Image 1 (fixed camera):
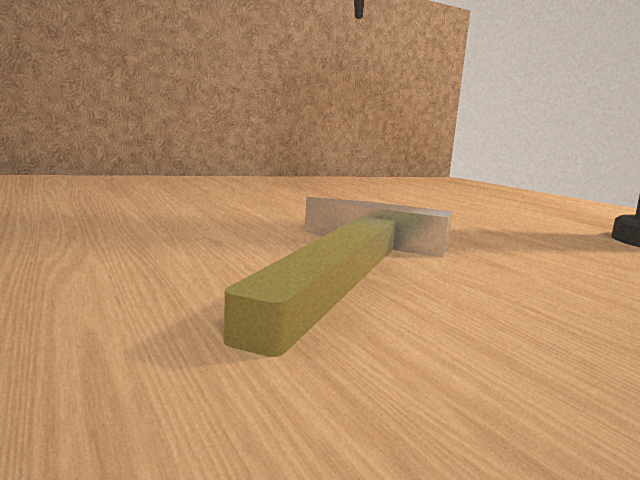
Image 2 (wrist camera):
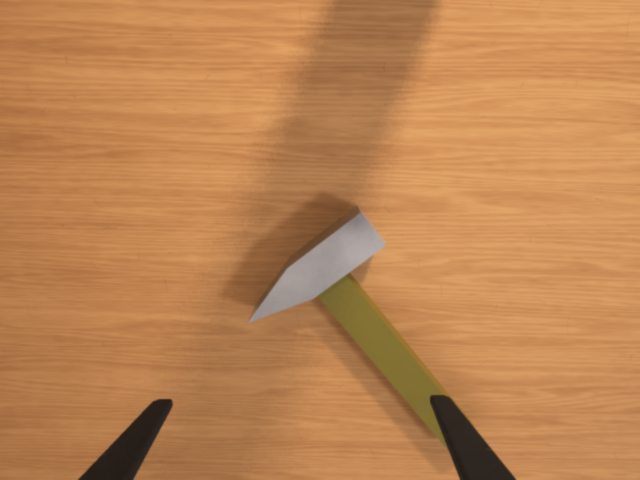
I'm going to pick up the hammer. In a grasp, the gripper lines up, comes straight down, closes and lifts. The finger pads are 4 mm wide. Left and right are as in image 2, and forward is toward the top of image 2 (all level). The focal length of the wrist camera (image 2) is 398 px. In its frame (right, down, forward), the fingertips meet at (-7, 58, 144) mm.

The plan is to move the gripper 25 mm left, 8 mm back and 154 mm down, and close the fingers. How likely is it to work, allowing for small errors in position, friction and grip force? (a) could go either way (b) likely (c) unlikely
c
